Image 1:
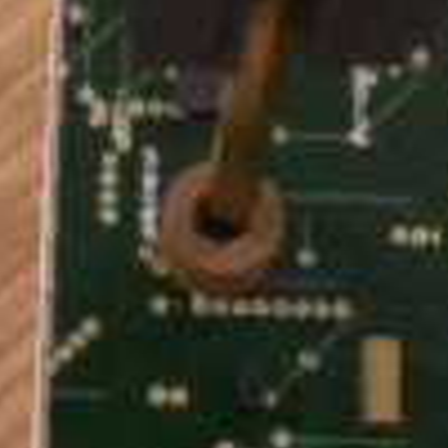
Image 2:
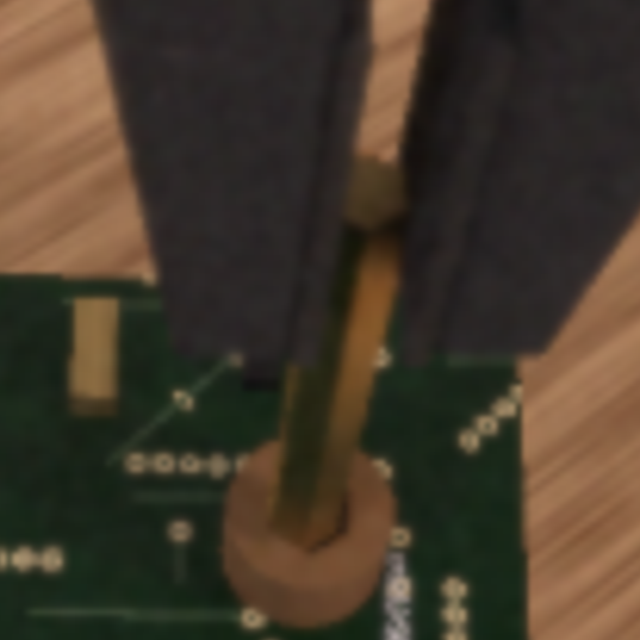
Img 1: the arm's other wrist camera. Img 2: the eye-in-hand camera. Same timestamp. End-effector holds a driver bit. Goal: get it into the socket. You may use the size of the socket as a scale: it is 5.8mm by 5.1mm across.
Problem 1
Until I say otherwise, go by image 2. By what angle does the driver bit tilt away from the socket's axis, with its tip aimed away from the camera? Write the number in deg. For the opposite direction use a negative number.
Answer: 0.8

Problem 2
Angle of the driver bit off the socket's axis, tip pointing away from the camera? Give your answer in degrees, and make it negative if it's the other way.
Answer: 0.8

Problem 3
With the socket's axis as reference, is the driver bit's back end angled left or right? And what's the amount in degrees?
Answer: 0.0 degrees

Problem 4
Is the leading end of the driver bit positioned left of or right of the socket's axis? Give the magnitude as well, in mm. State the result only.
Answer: left, 0.5 mm

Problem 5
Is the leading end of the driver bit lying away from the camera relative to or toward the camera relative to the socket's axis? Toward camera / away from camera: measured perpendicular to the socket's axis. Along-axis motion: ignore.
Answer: toward

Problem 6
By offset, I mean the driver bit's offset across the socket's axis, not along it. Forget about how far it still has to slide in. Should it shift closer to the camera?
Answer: No

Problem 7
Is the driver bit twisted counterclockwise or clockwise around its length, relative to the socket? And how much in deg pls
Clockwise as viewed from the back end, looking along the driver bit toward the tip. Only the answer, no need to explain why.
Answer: counterclockwise, 1.8 degrees

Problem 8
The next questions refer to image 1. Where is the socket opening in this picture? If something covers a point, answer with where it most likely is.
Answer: (222, 215)

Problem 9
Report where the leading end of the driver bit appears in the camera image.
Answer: (231, 200)

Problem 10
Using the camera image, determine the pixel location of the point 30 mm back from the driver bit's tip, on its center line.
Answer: (262, 49)

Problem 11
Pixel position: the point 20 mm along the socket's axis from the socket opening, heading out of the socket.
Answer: (240, 127)

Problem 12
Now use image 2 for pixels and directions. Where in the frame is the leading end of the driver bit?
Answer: (301, 517)

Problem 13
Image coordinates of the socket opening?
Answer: (310, 510)

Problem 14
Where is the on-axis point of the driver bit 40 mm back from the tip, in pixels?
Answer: (362, 213)

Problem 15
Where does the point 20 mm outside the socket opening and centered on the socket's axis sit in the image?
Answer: (338, 375)

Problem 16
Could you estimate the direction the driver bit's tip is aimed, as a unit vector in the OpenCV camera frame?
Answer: [0.00, 0.35, 0.94]

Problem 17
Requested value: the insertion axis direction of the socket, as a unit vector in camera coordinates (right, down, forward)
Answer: [0.00, 0.36, 0.93]

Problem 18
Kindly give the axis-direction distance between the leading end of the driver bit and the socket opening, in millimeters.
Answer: 1.2 mm

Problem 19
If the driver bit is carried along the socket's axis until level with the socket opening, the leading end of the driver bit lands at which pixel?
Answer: (300, 525)

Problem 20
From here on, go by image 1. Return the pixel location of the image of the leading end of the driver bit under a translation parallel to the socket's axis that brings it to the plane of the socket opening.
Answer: (230, 204)

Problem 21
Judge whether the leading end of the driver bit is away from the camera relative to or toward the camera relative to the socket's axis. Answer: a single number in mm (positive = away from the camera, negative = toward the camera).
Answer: 1.2

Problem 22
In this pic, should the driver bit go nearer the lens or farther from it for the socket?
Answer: Nearer
